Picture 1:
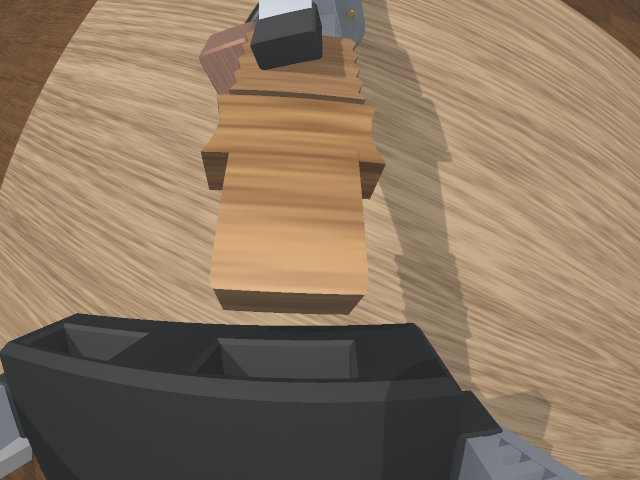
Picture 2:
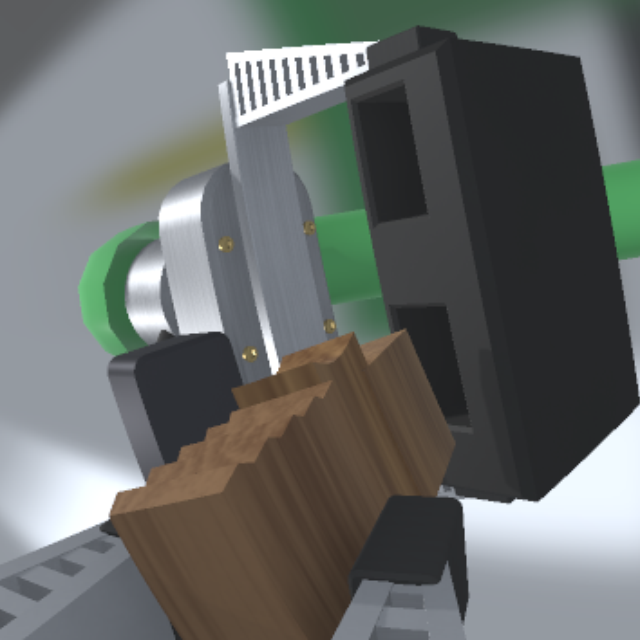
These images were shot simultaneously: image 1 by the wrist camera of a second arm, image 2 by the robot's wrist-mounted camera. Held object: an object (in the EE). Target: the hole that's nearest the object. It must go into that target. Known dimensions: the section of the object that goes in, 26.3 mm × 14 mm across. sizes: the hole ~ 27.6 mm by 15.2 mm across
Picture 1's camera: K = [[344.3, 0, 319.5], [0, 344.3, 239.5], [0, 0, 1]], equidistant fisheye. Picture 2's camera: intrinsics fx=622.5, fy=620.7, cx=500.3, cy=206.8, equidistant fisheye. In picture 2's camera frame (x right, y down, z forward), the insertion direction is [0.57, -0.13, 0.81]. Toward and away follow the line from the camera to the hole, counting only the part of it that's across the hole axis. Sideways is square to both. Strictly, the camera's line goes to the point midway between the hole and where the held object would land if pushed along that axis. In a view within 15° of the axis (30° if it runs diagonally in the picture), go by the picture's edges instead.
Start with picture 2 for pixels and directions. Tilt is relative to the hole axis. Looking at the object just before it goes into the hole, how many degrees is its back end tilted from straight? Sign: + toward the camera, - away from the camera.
+30°

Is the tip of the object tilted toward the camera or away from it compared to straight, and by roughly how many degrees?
Away from the camera, 30°

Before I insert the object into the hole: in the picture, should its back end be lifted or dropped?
Lifted

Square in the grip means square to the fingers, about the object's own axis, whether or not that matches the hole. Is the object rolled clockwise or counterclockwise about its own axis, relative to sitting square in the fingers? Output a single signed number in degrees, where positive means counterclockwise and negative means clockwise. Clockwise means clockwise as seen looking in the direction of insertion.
20

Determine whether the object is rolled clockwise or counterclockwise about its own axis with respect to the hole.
Counterclockwise

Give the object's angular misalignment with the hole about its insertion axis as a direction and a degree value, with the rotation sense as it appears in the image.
anticlockwise 11 deg

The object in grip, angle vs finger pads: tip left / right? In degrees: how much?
0°
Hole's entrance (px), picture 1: (276, 356)
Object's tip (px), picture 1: (287, 303)
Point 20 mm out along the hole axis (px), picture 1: (270, 250)
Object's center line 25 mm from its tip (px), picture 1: (291, 188)
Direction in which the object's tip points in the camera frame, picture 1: [0.01, 0.89, -0.45]
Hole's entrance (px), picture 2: (429, 368)
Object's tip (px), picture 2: (401, 395)
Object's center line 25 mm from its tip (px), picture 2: (369, 441)
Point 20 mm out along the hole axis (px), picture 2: (363, 400)
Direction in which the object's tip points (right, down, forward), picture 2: [0.07, -0.03, 1.00]
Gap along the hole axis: 10.2 mm
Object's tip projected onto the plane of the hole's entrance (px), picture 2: (433, 379)
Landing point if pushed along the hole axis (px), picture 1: (290, 356)
